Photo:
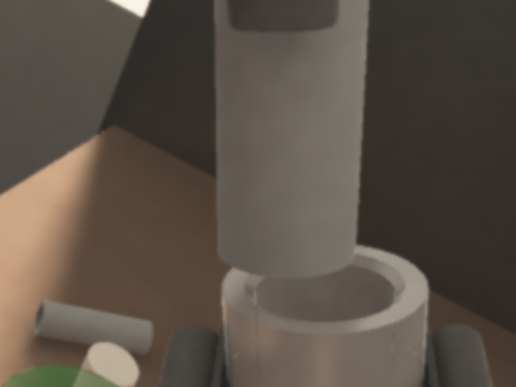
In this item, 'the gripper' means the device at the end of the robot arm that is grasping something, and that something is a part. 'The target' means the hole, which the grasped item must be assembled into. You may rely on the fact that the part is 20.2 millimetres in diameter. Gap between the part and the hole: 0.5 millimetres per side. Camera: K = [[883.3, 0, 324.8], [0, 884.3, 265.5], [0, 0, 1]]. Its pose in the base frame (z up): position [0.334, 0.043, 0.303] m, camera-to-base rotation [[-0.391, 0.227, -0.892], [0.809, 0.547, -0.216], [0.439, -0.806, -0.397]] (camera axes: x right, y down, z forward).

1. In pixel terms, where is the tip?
(286, 250)

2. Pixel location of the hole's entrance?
(324, 283)

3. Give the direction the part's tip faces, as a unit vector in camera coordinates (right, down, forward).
[-0.04, 0.92, 0.39]

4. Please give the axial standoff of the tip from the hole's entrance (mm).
5.1

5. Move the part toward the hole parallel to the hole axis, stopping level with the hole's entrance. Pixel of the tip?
(287, 281)

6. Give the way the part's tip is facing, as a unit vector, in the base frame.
[-0.13, 0.39, -0.91]

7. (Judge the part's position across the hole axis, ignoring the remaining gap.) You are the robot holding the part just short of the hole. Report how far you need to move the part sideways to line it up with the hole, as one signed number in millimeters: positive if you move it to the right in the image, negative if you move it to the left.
+5.6 mm

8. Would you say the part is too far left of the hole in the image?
Yes

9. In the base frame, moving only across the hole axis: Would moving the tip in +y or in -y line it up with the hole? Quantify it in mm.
4.9 mm +y

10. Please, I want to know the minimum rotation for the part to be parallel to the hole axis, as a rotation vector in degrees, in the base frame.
[1, 2, 1]

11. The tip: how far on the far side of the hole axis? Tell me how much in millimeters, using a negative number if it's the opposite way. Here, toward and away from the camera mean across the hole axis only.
1.0

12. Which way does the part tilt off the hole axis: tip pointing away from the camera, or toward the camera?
toward

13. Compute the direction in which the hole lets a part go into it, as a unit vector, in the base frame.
[-0.17, 0.41, -0.90]

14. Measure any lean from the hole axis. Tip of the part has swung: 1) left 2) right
1

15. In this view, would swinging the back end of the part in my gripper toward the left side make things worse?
No

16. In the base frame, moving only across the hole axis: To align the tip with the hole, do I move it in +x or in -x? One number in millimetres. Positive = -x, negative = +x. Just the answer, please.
1.4
